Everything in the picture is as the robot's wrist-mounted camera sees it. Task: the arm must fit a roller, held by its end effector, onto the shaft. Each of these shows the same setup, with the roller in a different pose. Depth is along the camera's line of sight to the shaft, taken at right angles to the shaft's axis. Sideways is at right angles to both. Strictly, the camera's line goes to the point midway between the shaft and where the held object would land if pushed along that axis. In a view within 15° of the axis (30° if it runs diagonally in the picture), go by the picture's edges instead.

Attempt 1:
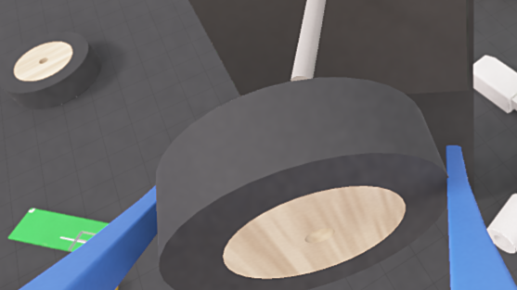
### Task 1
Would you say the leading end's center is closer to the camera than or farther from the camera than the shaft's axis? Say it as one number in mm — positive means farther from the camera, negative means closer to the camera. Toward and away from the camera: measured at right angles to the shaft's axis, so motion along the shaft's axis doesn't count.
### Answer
-1.5

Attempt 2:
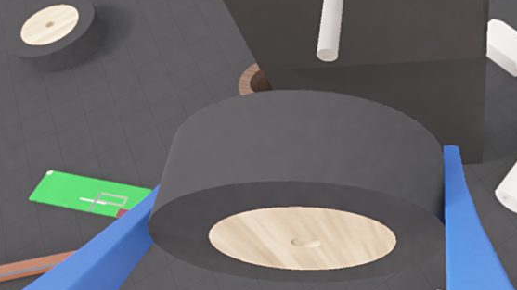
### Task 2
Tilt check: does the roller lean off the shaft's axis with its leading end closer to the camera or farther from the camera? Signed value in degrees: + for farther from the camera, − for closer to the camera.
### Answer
0
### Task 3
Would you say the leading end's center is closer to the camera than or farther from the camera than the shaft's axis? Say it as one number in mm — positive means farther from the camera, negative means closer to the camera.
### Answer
0.0

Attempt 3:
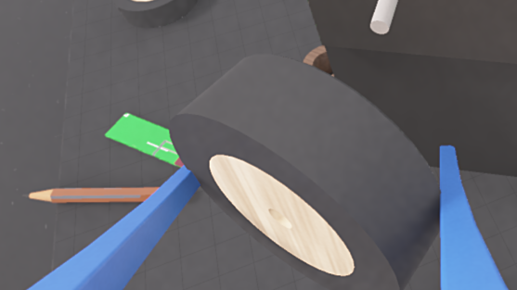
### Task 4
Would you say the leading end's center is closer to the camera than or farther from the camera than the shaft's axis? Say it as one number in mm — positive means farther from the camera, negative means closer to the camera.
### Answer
-1.2

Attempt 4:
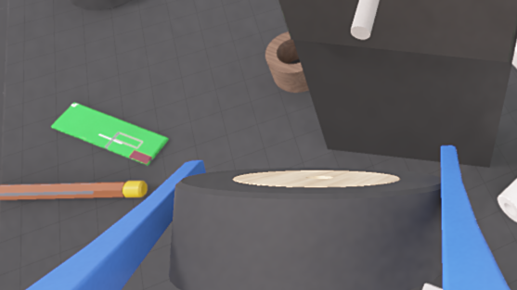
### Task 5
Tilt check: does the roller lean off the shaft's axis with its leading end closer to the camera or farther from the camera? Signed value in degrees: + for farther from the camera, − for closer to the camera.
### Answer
-29
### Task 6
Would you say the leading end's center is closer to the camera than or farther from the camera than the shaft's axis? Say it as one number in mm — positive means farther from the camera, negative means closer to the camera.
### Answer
4.0

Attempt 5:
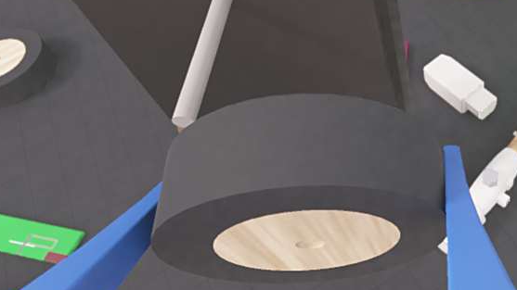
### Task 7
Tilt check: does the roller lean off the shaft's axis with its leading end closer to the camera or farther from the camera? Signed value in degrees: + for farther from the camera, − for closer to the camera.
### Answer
-1
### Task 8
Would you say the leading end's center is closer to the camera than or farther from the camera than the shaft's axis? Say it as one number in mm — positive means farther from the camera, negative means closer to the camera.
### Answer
-17.9

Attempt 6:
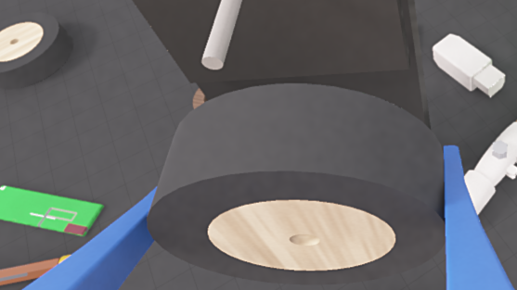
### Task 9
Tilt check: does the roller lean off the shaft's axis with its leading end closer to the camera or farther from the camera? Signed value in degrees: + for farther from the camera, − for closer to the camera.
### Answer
0
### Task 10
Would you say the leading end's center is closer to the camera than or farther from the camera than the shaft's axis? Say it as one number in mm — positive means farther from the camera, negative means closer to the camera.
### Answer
-12.3

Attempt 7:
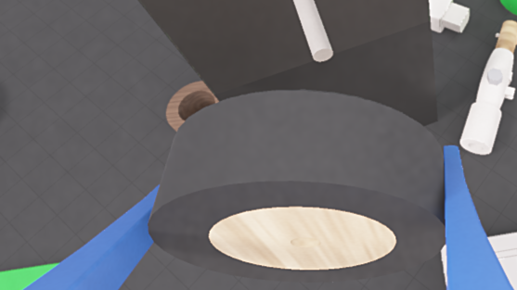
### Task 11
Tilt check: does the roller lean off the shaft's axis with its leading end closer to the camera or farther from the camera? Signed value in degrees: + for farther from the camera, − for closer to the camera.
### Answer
4
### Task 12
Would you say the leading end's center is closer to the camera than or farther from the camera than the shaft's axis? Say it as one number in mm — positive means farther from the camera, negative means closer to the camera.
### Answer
-2.9

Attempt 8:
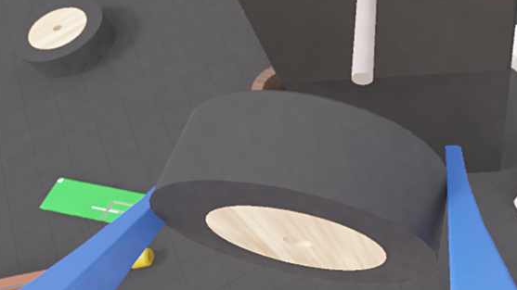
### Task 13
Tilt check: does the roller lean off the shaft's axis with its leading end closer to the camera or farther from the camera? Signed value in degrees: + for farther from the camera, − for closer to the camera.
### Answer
-2
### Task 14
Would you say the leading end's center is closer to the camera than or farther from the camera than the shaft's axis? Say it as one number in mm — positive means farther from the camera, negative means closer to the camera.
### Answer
1.7
